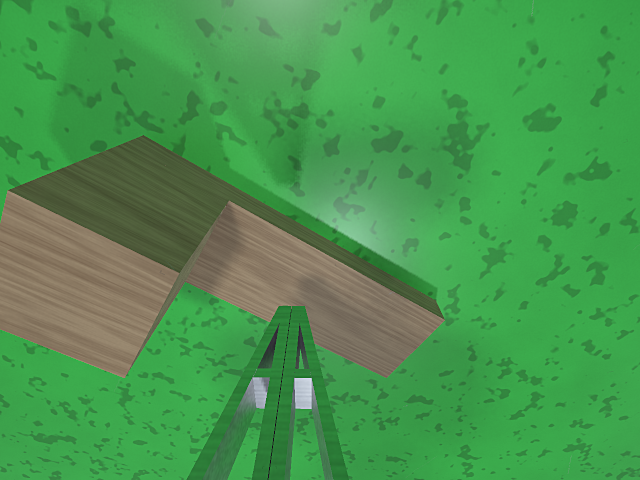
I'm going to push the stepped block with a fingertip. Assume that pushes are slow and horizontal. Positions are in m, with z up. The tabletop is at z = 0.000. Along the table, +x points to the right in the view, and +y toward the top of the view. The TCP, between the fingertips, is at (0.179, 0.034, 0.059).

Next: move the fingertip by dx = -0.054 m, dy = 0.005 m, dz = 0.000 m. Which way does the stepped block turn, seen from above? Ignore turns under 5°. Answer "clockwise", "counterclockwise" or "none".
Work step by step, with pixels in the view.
The push goes from (292, 318) to (132, 305).
In the view, it goes mostly left.
The center of mass is at (215, 262). Projected to the push's height, it's at (189, 312).
The push's line passes through the center of mass.
Pushing left, through the center of mass, slides it with almost no turn.
Answer: none
